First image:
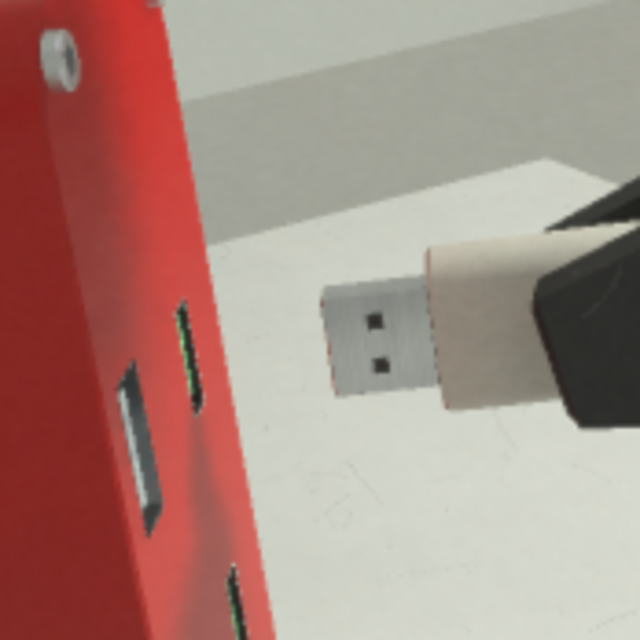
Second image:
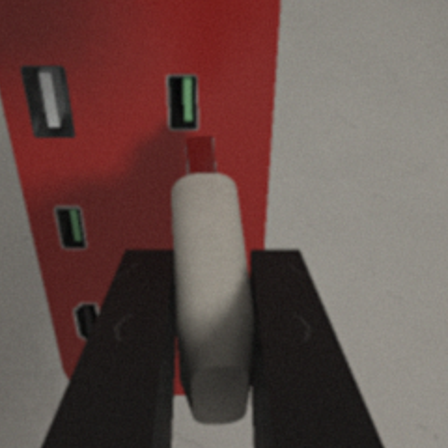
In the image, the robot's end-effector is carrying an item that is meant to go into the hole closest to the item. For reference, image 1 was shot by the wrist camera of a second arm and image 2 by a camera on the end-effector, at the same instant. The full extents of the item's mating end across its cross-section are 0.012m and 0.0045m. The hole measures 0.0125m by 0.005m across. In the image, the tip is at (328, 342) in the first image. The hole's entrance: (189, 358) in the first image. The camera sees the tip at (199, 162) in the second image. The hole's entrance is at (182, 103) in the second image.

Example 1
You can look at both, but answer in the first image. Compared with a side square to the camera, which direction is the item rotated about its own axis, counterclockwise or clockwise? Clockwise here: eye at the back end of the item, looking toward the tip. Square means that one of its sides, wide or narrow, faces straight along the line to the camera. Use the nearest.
counterclockwise
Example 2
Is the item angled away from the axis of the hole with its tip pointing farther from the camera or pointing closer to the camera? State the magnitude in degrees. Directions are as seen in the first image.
closer, 4 degrees
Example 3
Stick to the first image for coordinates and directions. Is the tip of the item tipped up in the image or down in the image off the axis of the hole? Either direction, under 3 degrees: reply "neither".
neither
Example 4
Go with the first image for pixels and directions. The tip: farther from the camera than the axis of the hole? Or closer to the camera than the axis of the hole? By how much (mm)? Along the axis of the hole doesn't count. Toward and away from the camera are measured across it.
farther, 3.4 mm
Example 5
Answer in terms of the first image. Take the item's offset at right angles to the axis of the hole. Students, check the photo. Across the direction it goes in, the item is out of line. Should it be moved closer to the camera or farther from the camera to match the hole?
Closer
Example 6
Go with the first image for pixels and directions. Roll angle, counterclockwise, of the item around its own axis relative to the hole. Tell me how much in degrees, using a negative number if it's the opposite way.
0
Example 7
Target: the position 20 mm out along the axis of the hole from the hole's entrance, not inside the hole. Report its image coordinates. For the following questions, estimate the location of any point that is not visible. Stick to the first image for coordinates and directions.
(365, 342)
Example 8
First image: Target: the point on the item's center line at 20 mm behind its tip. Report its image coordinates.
(506, 321)
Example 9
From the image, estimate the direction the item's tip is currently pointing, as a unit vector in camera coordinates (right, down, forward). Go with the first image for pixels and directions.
[-0.99, 0.11, 0.12]
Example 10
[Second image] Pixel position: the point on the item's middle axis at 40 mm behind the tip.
(218, 380)
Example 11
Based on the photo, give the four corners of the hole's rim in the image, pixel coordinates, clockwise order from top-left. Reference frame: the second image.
(167, 75), (195, 75), (196, 129), (170, 129)
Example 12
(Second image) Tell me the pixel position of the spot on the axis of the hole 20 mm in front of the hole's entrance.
(178, 178)
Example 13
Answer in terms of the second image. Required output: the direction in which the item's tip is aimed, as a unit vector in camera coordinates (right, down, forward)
[-0.07, -0.61, 0.79]
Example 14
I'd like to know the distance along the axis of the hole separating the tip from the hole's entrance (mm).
15.3 mm
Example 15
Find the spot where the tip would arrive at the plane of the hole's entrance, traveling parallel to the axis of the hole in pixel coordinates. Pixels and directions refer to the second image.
(200, 106)
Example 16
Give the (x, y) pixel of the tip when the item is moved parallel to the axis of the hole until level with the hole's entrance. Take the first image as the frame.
(196, 354)
